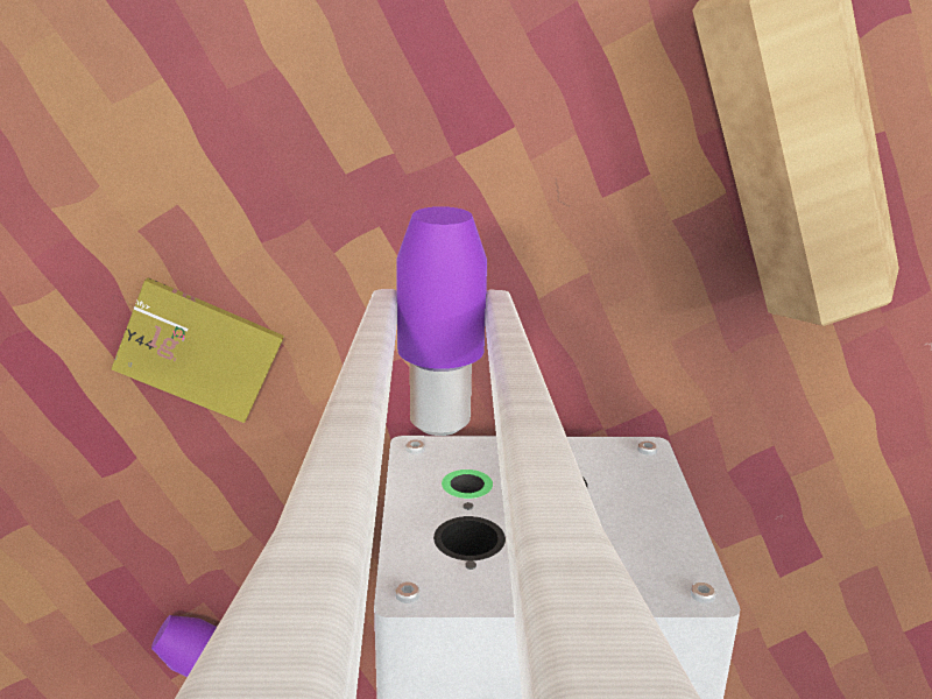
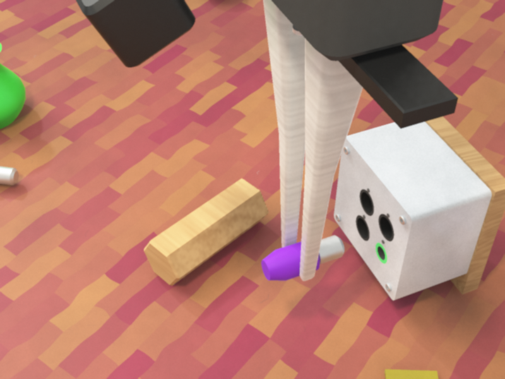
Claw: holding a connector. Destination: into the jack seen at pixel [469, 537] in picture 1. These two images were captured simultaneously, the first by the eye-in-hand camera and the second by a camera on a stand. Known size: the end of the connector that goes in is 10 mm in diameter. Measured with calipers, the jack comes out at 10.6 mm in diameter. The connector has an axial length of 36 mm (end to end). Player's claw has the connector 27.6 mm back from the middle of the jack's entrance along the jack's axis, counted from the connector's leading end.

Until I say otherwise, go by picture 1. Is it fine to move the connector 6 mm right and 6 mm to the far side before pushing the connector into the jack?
Yes. It's already straight, so go ahead.
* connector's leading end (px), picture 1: (440, 424)
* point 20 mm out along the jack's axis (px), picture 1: (471, 445)
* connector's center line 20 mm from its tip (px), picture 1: (441, 314)
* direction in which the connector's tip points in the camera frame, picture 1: [-0.02, 0.90, 0.43]
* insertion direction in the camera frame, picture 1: [-0.02, 0.90, 0.43]
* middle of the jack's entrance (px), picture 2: (386, 227)
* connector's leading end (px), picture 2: (340, 245)
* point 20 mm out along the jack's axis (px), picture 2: (348, 240)
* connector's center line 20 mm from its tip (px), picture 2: (299, 258)
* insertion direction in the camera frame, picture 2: [0.92, -0.27, 0.29]
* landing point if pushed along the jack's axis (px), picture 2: (394, 227)
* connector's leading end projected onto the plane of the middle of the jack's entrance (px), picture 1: (439, 557)
